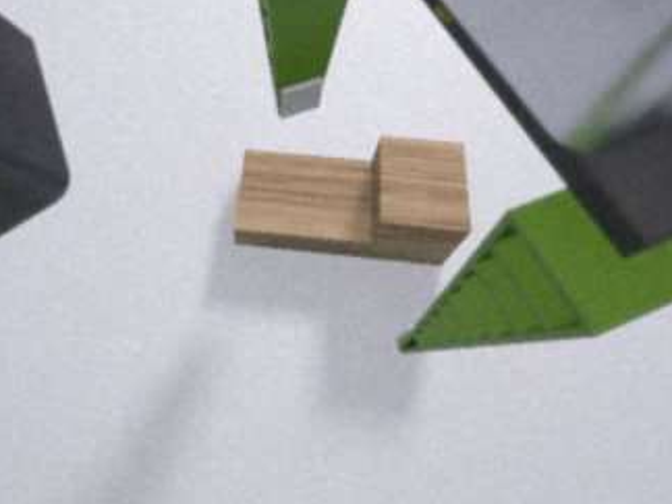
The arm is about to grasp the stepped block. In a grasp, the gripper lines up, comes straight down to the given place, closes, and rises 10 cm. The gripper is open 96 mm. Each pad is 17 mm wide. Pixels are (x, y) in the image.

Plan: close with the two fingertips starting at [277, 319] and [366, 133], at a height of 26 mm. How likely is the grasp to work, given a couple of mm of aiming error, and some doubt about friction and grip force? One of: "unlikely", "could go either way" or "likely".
unlikely
